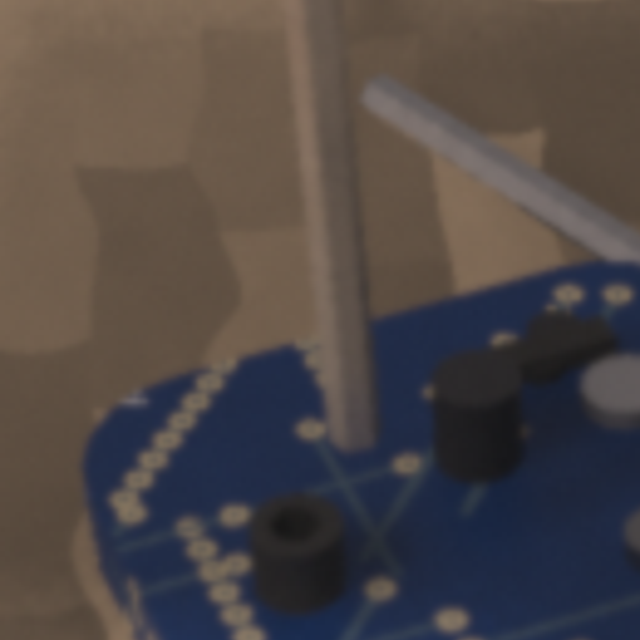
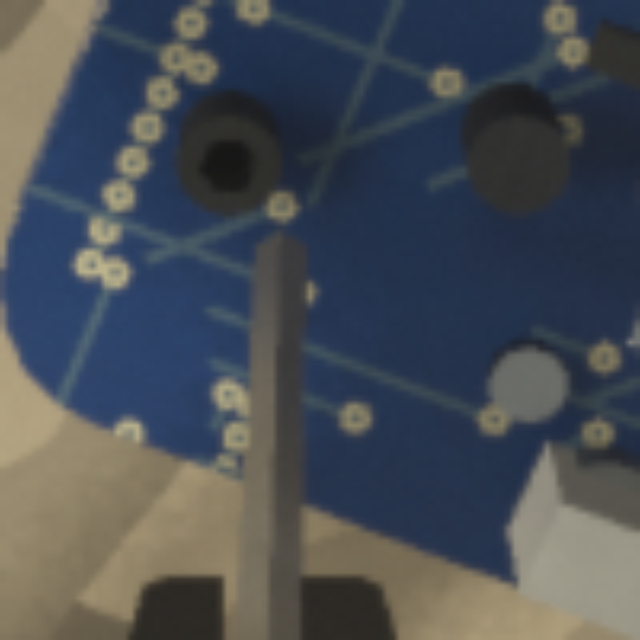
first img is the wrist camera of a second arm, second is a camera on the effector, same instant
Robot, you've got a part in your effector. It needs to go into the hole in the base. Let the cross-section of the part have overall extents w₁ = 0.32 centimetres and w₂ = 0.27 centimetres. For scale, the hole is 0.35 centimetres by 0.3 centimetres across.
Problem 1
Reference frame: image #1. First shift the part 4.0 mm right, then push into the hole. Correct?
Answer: Not yet. That move goes the wrong way. Roll the part 23° clockwise, as seen from its rear end. Shift the part 4.0 mm left. Then slide it straight in.

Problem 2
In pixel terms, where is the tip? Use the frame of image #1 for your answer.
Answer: [355, 437]

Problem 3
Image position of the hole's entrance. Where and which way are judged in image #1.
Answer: [295, 524]

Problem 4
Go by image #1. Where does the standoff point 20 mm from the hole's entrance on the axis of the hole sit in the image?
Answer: [270, 254]

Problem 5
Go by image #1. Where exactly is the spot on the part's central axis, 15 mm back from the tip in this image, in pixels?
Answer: [335, 229]

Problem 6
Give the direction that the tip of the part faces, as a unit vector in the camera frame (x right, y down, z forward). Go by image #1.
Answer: [0.10, 0.66, 0.74]

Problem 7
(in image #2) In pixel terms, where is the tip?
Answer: [280, 257]

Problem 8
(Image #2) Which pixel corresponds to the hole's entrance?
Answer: [229, 166]

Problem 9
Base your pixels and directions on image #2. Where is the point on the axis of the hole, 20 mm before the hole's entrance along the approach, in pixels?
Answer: [227, 293]

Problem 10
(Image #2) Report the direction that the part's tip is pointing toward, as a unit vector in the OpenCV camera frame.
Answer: [0.05, -0.20, 0.98]

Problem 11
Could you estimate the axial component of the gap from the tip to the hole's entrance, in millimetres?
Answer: 6.7

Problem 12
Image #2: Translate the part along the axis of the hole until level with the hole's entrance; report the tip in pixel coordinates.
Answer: [279, 216]

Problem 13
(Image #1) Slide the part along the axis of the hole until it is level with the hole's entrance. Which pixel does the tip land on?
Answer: [362, 523]

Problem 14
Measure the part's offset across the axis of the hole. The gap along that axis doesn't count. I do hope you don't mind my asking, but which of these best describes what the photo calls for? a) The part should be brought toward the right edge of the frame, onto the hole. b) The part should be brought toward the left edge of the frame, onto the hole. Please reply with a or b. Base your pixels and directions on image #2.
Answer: b

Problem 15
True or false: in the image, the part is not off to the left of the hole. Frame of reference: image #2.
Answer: True
